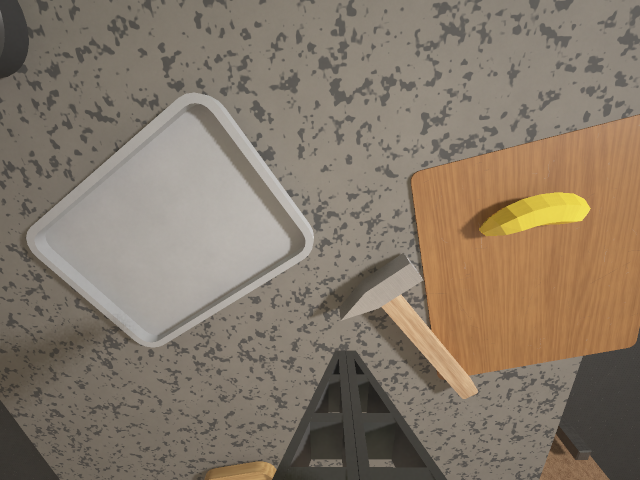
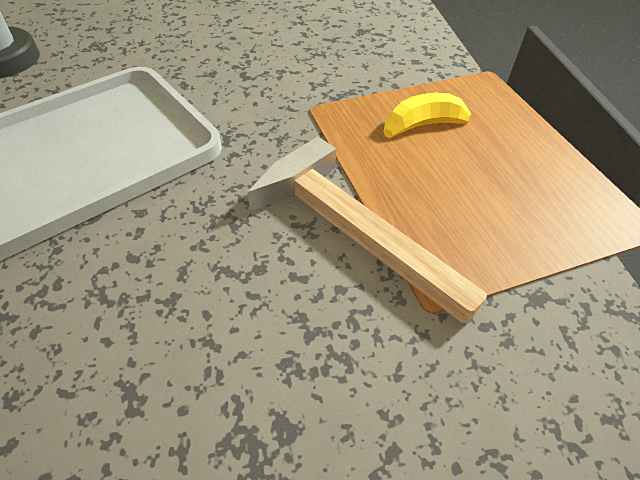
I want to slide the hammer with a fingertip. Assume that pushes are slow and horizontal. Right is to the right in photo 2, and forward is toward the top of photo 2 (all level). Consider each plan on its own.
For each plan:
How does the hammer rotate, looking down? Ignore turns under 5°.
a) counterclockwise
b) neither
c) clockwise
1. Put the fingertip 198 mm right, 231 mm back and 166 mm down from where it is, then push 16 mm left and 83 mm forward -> a
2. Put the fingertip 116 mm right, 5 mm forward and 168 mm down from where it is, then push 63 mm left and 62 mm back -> a
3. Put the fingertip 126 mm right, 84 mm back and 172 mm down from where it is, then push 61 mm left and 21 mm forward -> c
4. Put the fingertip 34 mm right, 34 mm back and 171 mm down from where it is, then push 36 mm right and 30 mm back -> b
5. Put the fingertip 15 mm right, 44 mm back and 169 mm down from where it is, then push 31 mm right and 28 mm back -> a
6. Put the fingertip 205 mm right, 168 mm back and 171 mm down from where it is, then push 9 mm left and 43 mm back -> c
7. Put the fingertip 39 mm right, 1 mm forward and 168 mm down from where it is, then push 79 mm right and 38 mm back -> c
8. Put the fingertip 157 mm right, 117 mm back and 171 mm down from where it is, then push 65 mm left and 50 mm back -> c
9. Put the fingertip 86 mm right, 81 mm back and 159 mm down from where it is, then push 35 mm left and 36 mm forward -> b
